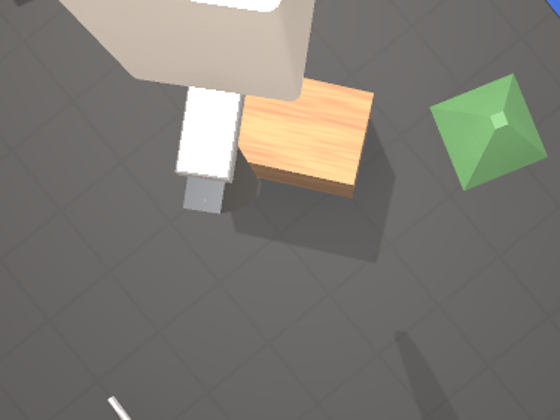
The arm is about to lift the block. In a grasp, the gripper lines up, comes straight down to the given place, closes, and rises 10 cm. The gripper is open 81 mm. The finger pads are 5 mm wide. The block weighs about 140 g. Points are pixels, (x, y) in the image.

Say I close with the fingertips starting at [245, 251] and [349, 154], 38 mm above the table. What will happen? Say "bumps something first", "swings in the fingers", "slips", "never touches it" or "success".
bumps something first
